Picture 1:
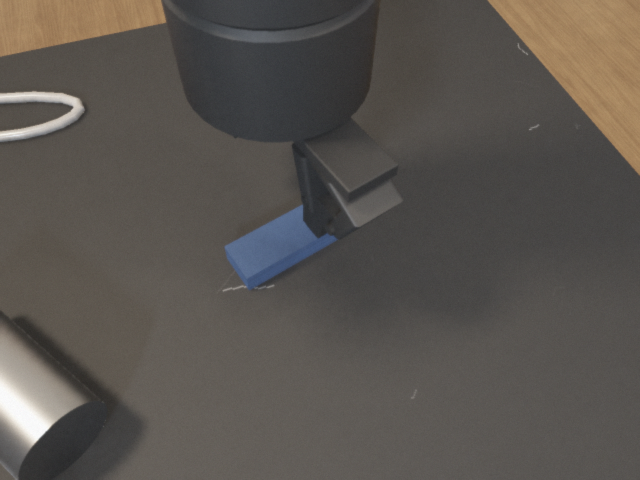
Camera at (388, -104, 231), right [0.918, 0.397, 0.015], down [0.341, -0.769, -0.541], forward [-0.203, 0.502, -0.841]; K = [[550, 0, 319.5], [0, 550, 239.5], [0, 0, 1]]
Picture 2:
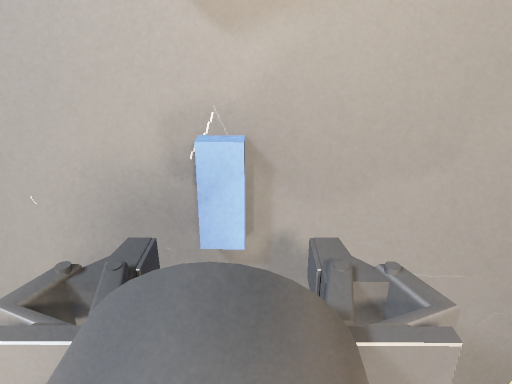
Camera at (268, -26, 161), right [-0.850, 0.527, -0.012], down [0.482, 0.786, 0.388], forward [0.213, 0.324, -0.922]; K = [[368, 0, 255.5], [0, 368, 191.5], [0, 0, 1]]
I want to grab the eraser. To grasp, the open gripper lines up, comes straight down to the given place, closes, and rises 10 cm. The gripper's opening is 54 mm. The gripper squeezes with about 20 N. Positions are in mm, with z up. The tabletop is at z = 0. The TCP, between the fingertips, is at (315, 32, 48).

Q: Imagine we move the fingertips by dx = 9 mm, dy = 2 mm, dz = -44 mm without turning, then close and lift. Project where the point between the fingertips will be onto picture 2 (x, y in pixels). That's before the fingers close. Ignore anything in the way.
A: (226, 218)

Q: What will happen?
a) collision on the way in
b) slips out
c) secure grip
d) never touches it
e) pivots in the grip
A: c
